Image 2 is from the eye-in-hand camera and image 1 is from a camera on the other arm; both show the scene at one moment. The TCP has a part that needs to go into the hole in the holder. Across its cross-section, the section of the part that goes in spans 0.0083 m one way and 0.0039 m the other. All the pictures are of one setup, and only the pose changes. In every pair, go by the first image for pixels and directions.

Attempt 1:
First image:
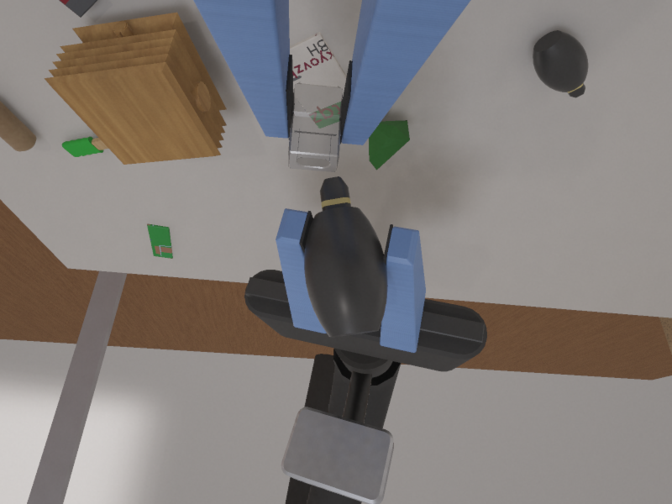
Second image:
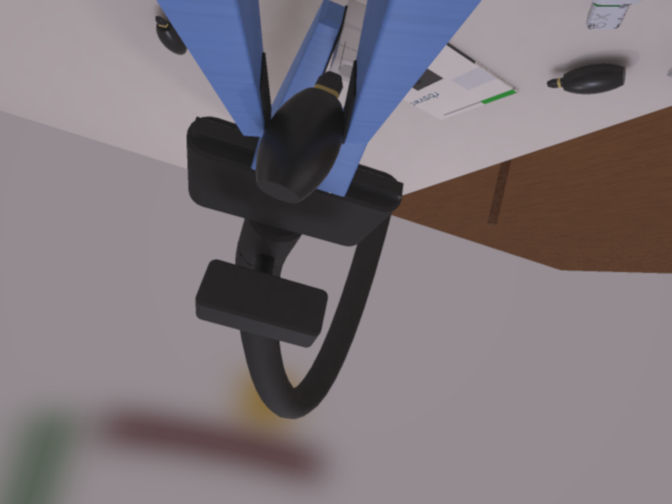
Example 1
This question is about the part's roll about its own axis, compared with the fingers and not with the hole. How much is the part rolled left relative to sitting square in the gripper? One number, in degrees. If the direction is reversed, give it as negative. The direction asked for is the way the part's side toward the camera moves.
0

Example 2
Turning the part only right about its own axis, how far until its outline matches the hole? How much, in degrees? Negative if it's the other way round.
12

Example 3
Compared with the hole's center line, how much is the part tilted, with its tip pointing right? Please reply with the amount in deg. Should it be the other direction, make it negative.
-11

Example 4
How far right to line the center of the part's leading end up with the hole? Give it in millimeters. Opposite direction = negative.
-5.9

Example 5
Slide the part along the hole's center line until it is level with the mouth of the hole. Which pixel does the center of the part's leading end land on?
[333, 166]

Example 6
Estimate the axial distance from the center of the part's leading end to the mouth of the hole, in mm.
4.0

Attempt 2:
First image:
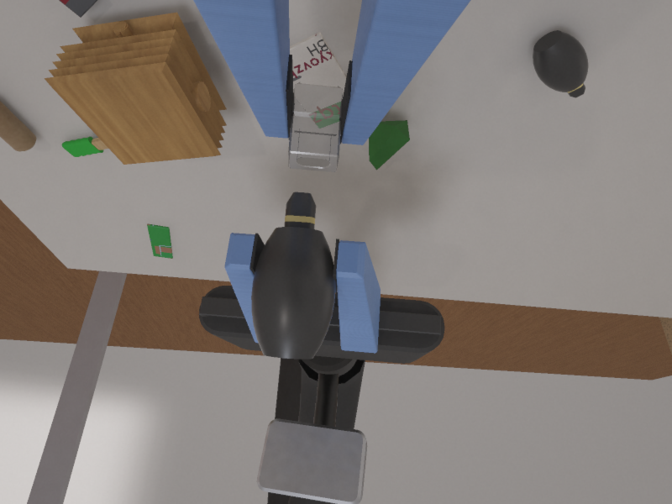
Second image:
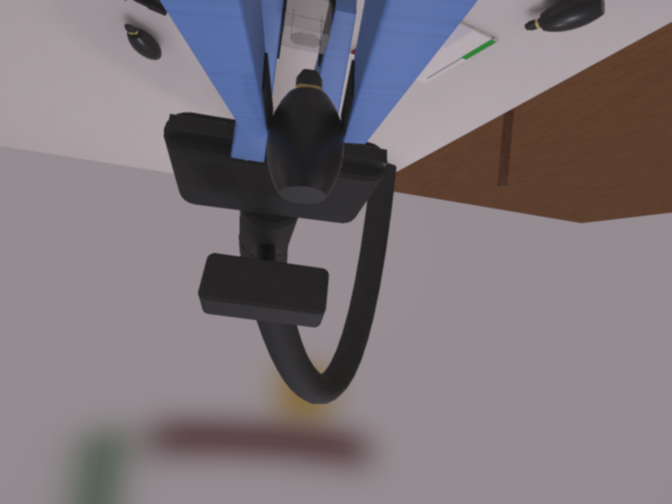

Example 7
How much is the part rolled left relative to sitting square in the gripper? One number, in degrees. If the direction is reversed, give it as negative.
-3

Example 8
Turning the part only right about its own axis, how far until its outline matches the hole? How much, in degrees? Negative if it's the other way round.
5

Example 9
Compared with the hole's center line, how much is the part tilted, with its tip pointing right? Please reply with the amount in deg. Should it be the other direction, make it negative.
0

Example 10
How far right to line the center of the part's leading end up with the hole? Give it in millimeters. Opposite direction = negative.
2.4

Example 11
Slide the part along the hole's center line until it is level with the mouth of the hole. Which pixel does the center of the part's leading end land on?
[304, 160]

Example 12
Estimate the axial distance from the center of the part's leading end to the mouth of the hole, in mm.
10.3

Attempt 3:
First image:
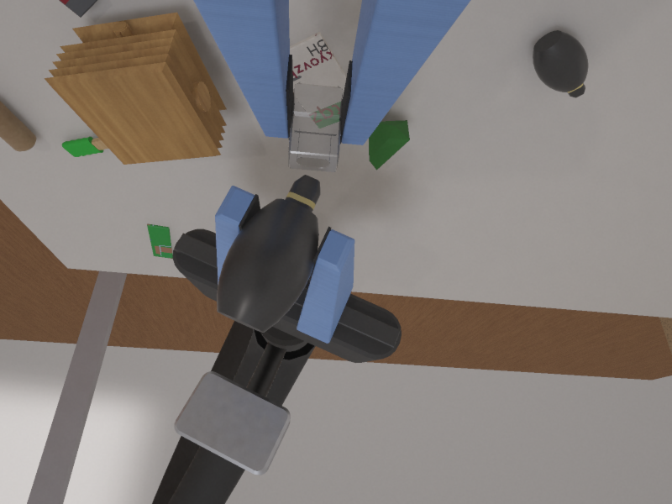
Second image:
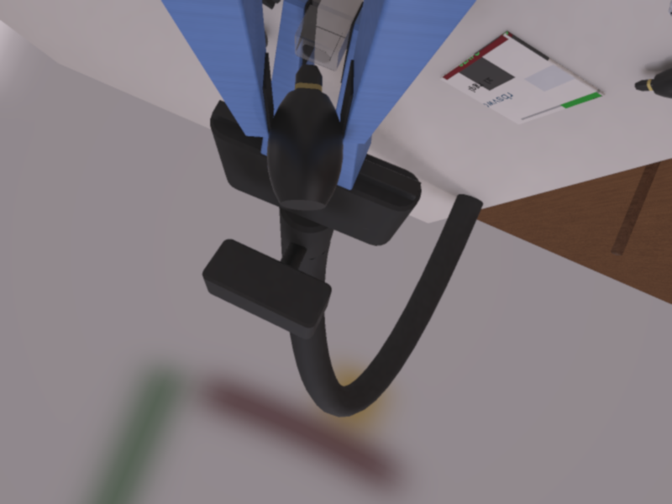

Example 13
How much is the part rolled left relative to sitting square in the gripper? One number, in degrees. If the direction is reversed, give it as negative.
0

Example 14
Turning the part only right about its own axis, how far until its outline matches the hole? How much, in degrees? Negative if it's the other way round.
-1

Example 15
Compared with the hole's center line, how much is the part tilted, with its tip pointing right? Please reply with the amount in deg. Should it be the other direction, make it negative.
20

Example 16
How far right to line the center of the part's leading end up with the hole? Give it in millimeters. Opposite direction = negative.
0.0

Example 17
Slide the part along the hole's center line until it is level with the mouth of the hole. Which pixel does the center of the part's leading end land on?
[313, 163]

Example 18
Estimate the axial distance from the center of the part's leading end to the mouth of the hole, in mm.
5.0

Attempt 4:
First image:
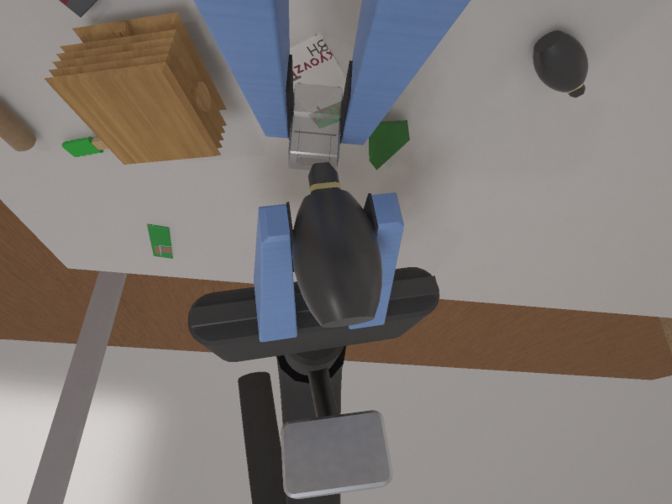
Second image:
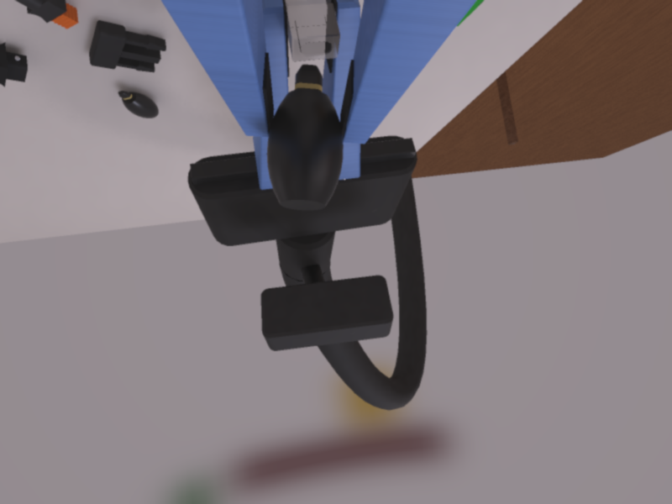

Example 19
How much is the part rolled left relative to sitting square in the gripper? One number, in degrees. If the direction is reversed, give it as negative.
0

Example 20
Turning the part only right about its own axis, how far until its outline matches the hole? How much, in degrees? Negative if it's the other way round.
0

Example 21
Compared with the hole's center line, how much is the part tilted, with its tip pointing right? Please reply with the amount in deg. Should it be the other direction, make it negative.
-12

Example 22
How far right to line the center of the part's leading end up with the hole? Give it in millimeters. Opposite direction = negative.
-2.3

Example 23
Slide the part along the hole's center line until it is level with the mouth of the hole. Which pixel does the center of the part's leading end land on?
[321, 156]

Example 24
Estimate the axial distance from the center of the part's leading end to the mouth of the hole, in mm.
2.7
